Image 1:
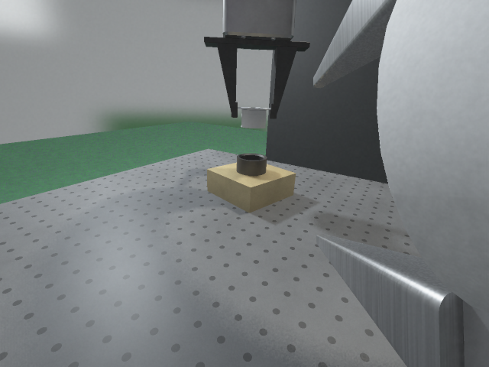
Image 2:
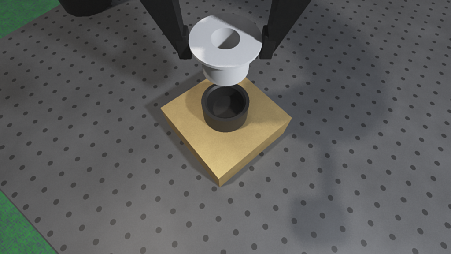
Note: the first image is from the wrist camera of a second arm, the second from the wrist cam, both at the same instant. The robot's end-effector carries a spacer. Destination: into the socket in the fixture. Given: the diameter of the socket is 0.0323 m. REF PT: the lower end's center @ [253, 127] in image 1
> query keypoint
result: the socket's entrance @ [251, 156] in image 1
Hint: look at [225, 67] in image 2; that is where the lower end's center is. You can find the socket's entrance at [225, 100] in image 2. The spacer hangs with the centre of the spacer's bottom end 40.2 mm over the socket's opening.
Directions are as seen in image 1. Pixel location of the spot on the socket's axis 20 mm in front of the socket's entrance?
[252, 142]
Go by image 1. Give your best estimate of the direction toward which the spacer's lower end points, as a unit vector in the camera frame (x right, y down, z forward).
[-0.04, 0.95, 0.31]
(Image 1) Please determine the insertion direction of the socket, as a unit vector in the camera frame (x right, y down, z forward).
[-0.04, 0.93, 0.36]
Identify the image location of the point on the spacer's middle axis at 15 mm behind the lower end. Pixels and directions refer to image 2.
[225, 50]
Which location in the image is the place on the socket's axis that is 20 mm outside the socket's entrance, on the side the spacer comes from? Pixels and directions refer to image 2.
[225, 85]
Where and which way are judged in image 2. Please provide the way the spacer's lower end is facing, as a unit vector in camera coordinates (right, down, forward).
[0.00, 0.42, 0.91]
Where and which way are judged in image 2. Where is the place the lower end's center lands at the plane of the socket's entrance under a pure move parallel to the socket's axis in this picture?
[225, 100]
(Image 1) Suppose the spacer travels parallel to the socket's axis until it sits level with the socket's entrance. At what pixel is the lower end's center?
[251, 156]
